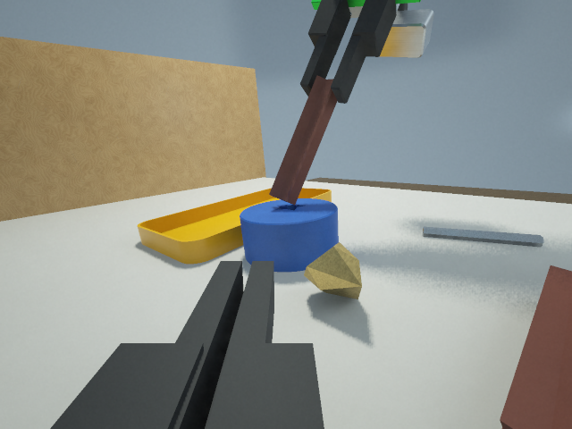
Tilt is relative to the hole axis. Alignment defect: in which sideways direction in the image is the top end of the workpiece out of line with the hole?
Right
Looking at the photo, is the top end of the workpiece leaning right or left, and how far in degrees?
Right, 27°
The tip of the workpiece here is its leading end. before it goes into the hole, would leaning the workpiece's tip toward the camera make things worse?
yes
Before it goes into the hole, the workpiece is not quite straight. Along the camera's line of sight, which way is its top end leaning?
Away from the camera
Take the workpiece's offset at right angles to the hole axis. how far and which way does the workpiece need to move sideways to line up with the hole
6.9 mm right
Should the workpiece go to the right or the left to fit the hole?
It should go to the right.
